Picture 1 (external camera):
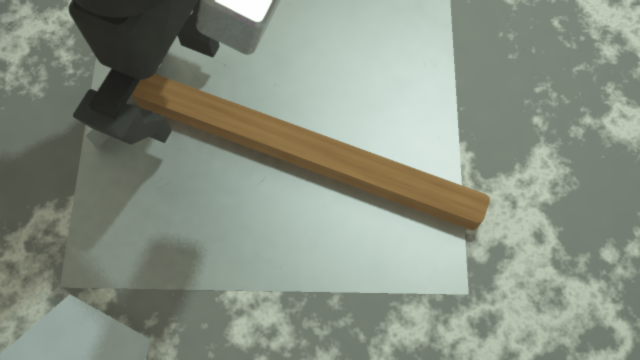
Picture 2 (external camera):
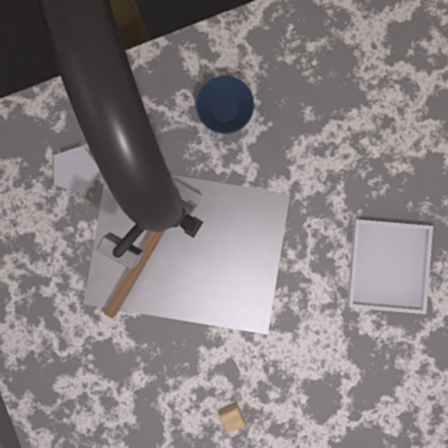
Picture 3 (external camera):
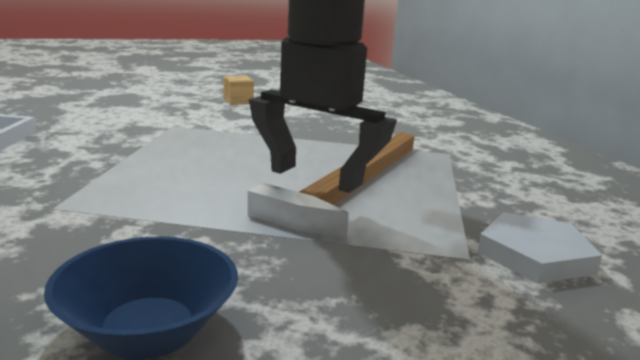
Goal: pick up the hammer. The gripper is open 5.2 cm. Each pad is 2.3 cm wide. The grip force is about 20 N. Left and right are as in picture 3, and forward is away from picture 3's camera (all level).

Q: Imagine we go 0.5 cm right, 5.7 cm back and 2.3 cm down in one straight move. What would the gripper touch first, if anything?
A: The hammer
